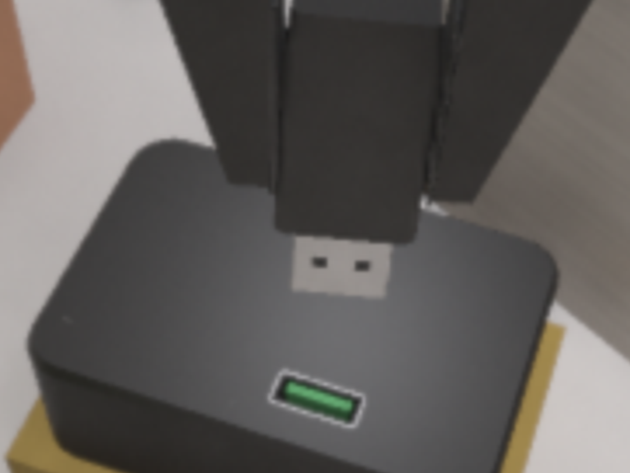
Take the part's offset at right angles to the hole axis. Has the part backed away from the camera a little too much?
Yes

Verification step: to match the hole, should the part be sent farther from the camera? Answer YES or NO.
NO

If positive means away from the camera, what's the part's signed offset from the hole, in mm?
+2.4 mm

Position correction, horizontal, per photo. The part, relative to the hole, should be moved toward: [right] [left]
Left

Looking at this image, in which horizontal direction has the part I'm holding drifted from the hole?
To the right.

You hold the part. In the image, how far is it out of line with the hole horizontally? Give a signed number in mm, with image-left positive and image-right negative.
-1.9 mm

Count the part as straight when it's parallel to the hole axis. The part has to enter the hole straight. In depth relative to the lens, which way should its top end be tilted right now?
Toward the lens

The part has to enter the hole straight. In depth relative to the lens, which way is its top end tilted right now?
Away from the lens

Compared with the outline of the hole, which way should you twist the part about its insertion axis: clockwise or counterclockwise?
Twist it clockwise.

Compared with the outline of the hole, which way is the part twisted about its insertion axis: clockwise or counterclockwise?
It's twisted counterclockwise.

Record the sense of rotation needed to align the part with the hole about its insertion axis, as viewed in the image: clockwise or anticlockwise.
clockwise

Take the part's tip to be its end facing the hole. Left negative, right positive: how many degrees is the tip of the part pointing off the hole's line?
-2°

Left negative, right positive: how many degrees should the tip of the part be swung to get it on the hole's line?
2°

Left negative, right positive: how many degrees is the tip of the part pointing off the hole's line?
-2°
